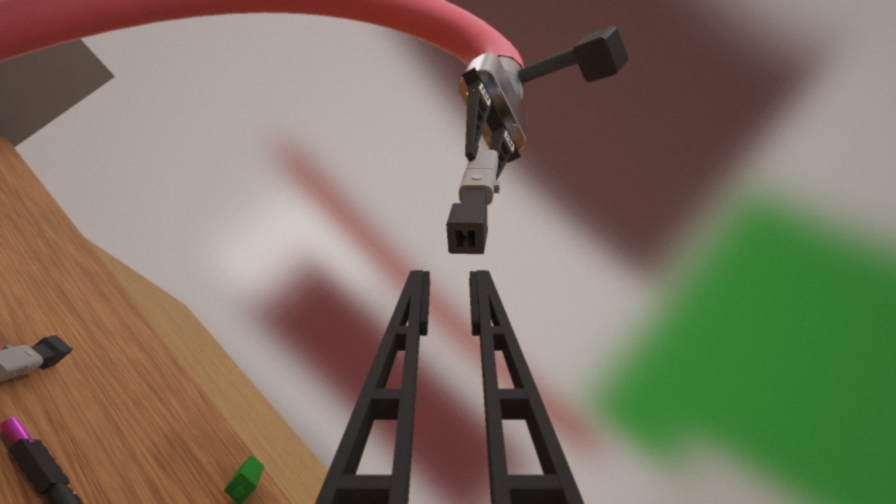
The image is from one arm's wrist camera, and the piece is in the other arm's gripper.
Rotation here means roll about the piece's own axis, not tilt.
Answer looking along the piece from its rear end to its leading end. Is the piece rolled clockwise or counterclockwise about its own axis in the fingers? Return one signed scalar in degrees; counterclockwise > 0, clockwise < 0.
26
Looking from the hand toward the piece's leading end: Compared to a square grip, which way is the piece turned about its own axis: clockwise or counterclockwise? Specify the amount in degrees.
26° counterclockwise
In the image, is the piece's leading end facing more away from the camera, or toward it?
toward
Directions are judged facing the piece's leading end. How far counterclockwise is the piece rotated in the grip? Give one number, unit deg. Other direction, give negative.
-26
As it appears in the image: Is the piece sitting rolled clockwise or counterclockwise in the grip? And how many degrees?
26° clockwise
